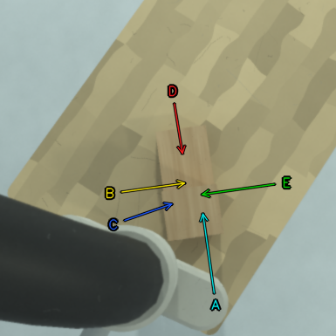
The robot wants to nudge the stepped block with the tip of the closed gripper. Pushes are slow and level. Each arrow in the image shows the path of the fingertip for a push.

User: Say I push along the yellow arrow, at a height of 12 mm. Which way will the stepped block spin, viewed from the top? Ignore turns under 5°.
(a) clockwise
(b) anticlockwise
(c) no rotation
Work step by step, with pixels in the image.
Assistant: The push goes from (121, 191) to (184, 183).
In the image, it goes mostly right.
The center of mass is at (190, 197).
The push's line passes above the center of mass.
Pushing right, above the center of mass, turns it clockwise.
Answer: a
